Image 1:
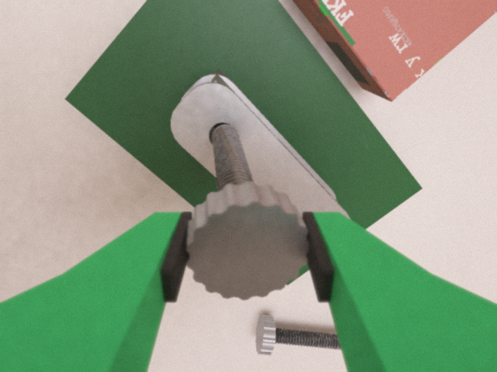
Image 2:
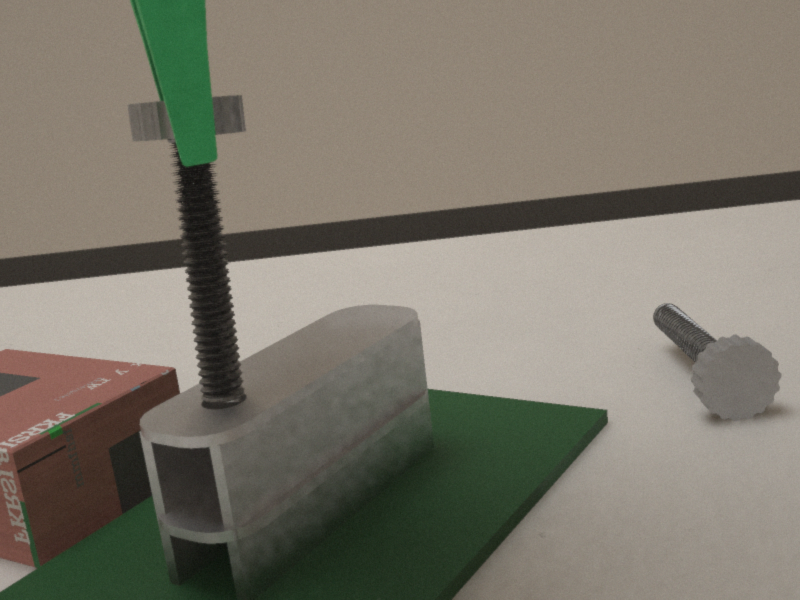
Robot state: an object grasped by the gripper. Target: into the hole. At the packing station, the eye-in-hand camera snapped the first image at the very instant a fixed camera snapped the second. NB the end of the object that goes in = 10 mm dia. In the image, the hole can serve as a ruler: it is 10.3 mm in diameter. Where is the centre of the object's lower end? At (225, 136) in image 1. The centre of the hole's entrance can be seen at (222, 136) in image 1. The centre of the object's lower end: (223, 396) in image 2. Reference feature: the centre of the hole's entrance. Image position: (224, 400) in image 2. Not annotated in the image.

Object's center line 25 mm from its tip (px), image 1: (231, 165)
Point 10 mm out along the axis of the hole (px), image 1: (222, 144)
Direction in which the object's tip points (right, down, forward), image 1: [-0.13, -0.48, 0.87]
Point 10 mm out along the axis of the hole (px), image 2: (216, 358)
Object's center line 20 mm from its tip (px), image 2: (212, 310)
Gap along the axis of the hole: 0.0005 m
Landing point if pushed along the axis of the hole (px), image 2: (223, 398)
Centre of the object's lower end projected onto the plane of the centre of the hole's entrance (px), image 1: (225, 136)

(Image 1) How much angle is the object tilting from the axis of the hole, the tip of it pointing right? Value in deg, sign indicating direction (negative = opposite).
-4.5

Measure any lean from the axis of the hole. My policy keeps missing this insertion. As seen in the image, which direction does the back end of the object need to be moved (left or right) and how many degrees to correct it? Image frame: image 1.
Left, 4.5 degrees

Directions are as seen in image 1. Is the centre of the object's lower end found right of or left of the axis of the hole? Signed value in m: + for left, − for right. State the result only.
-0.0010

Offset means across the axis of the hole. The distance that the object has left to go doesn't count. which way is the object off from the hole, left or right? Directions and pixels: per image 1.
right

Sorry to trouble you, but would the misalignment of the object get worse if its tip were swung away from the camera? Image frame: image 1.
No

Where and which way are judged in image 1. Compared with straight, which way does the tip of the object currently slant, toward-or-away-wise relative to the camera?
Toward the camera

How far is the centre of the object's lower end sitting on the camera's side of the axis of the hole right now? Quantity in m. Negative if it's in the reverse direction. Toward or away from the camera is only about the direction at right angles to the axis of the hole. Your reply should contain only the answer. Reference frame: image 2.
-0.0010

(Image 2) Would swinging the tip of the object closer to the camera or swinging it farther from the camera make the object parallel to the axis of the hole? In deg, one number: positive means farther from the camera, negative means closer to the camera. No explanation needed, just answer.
4.5
